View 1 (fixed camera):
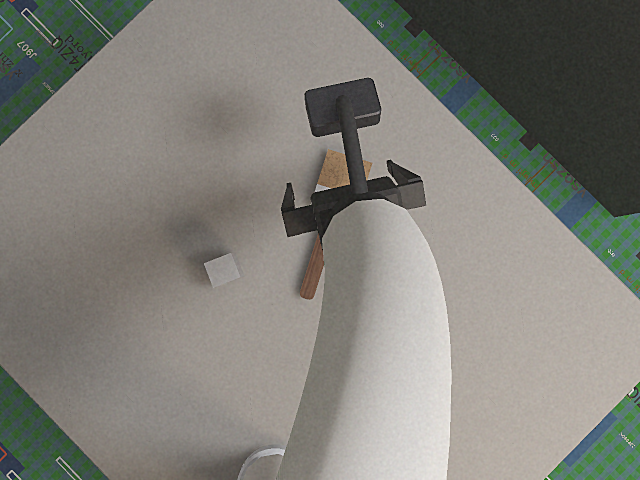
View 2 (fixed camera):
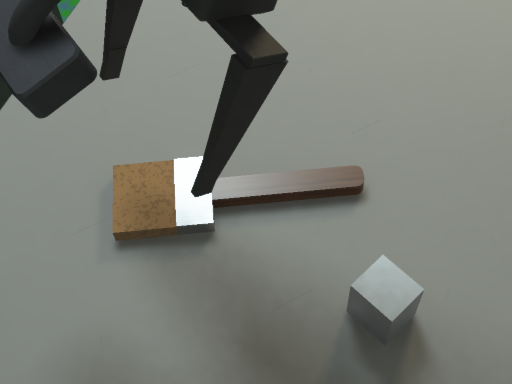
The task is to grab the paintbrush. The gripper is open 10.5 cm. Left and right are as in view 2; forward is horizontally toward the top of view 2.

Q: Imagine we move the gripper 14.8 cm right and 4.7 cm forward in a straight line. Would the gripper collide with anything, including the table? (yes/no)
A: no
